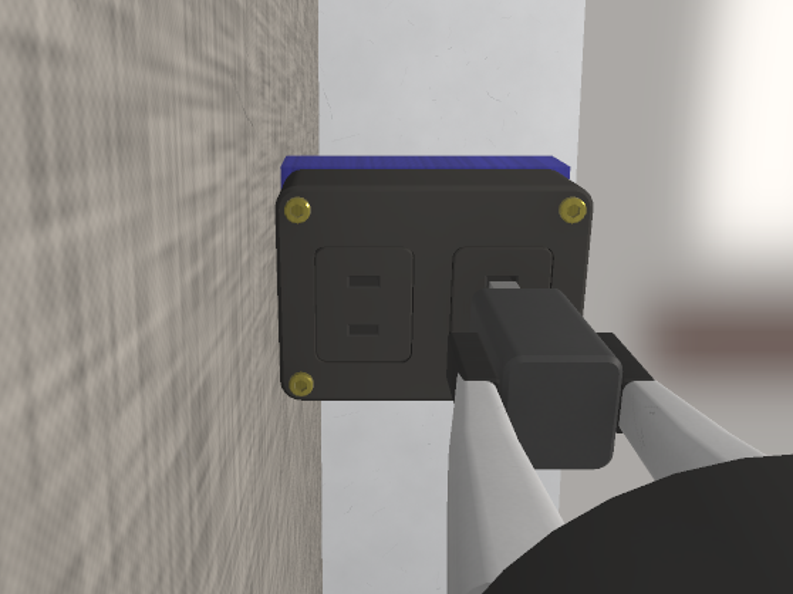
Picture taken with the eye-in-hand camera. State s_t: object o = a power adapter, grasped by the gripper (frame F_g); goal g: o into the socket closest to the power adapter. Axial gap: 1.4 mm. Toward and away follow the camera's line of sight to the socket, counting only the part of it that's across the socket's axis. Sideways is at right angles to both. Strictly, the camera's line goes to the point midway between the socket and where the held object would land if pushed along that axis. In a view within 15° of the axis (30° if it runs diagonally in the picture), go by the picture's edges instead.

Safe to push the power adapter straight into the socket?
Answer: Yes. It's lined up and straight, so slide it straight in.
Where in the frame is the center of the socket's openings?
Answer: (500, 306)
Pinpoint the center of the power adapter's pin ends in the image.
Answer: (500, 308)
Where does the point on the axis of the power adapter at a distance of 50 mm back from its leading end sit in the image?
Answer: (554, 405)
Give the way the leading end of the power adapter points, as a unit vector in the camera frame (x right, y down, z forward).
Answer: [0.00, -0.29, 0.96]
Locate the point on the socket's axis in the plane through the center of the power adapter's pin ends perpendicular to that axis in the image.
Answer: (501, 308)
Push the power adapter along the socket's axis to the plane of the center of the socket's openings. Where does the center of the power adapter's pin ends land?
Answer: (499, 306)
